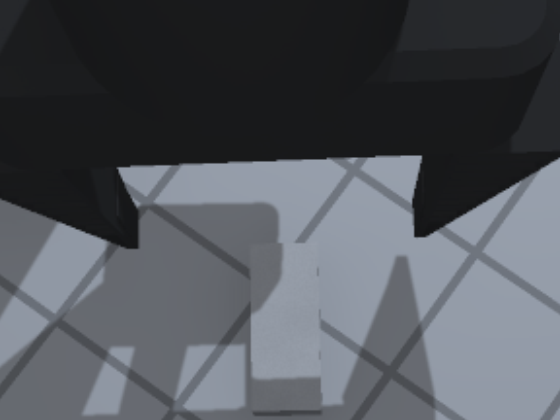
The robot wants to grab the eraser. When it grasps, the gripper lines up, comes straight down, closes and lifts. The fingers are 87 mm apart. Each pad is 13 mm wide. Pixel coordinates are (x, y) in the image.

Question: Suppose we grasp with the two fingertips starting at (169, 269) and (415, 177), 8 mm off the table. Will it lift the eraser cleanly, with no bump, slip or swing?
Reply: No.
